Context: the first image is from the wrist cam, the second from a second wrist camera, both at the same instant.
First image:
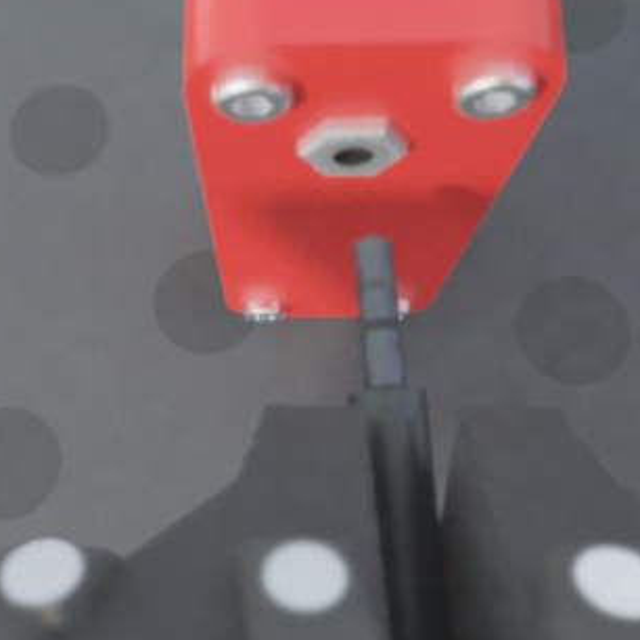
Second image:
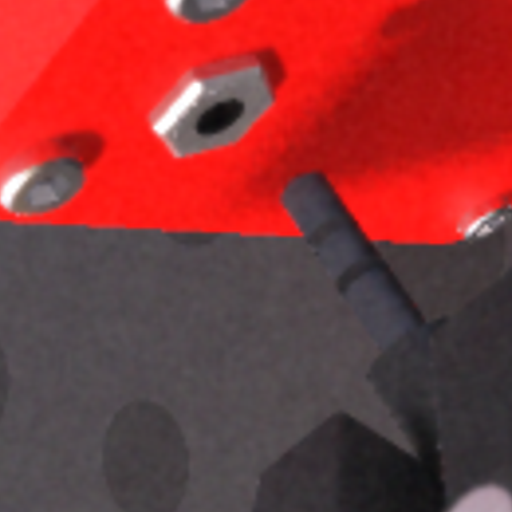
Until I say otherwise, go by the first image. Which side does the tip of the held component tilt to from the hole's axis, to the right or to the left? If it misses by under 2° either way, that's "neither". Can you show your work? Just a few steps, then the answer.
Tip at [371, 239]
30 mm back along its center line: [403, 592]
If it were straight, that would be at [381, 592]
The difference has a component of 22.0 px to the right
At about 12.79 px/mm, that's 22.0 / 12.79 = 1.7 mm
Its back end leans asin(1.7 / 30) = 3° that way, so its tip points to the left
Answer: left
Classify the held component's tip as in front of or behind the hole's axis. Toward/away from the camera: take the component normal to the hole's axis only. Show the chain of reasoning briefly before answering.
The first image: tip at [371, 239], hole at [353, 156]
The second image: tip at [299, 183], hole at [219, 117]
Let g be the gap along the axis, d the offset away from the first image's camera, and s the offset to the right in the first image
s ≈ 1.5 mm
In the first image it looks 7.2 mm out along the axis: 0.9 g + 0.44 d = 7.2
In the second image it looks 2.4 mm across the axis (right is positive): 0.61 d + 0.8 s = 2.4
Solving: g = 7.0 mm, d = 2.0 mm
Answer: behind
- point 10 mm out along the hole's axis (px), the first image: [355, 263]
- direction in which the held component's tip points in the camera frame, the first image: [-0.04, -0.97, 0.25]
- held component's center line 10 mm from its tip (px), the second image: [378, 299]
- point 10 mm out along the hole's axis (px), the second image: [286, 231]
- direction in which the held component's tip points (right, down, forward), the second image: [-0.49, -0.76, 0.43]
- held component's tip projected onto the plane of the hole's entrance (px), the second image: [251, 104]
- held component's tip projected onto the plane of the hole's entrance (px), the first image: [369, 165]
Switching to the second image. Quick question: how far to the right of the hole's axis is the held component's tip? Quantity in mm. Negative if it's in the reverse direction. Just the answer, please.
2.4
